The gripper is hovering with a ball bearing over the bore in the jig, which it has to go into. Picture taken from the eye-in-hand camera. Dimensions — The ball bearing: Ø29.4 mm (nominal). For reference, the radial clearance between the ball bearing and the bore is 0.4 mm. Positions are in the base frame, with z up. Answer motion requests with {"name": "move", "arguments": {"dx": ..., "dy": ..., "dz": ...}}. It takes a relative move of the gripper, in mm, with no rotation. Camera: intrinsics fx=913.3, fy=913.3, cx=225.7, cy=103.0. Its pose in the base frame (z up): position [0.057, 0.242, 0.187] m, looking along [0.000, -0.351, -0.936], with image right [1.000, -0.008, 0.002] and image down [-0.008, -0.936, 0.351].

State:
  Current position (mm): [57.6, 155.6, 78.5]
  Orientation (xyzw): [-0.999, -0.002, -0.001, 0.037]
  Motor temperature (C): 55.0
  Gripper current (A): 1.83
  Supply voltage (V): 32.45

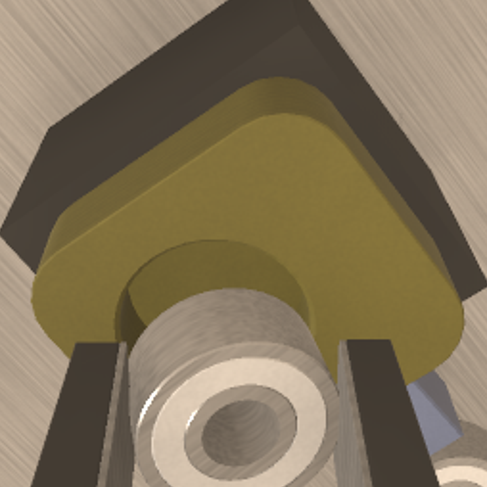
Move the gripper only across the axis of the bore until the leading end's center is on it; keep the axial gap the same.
{"name": "move", "arguments": {"dx": -1.1, "dy": 3.1, "dz": 0.0}}
